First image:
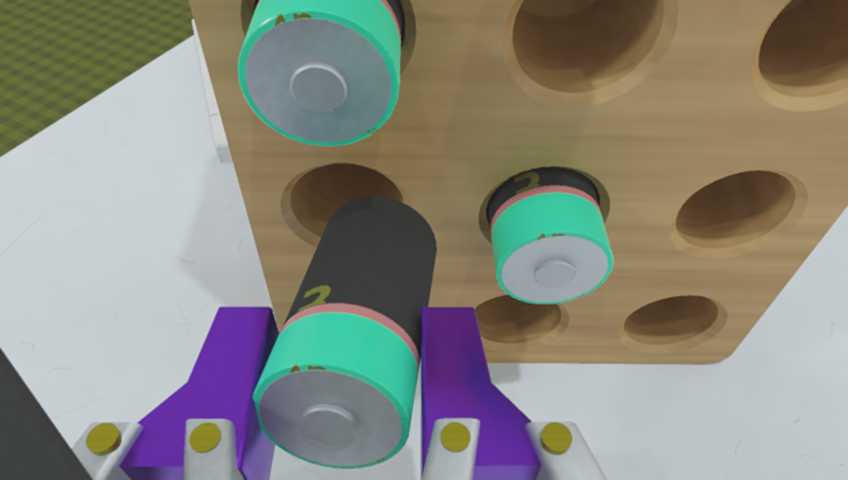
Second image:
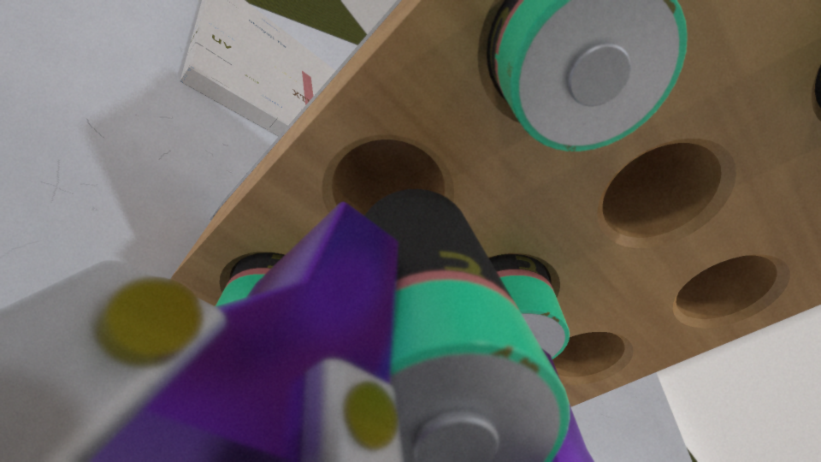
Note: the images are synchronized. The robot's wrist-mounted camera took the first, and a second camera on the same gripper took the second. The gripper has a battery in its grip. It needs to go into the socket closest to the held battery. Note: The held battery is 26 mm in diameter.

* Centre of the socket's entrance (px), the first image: x=347, y=212
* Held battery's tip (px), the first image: x=380, y=244
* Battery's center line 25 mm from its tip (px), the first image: x=359, y=317
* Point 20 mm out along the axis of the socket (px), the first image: x=340, y=278
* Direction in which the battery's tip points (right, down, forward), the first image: [0.10, -0.57, 0.82]
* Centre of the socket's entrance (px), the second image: x=388, y=196
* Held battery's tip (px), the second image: x=413, y=242
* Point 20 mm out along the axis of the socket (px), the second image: x=383, y=251
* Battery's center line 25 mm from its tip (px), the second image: x=427, y=306
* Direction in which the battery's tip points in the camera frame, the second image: [-0.10, -0.39, 0.92]
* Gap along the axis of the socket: 10 mm
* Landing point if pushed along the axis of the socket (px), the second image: x=413, y=216
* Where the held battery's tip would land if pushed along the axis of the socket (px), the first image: x=382, y=212

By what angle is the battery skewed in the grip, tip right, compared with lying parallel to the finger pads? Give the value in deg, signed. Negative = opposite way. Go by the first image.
6

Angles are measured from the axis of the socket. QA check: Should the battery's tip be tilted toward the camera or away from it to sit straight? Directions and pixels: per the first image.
The tip should be tilted 13° toward the camera.

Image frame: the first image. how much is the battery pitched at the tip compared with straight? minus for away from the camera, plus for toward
-13°

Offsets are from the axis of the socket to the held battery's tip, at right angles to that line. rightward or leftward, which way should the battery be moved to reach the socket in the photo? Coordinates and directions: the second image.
leftward

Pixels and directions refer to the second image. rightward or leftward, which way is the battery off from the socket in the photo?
rightward
